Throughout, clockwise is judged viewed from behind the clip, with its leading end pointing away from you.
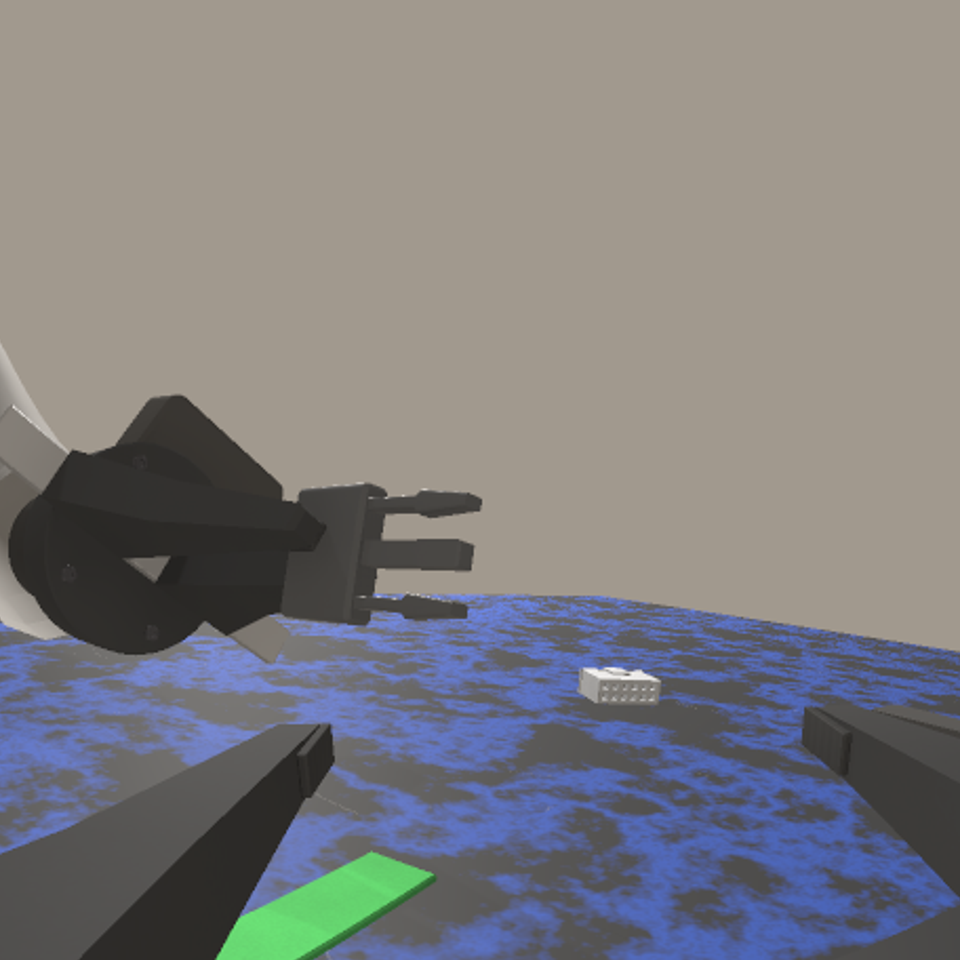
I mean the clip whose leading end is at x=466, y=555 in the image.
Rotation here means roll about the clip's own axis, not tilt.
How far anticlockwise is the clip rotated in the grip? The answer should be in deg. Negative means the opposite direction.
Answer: -24

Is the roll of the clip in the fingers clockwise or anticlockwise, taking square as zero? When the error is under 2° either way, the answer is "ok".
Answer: clockwise

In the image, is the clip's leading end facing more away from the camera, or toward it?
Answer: toward
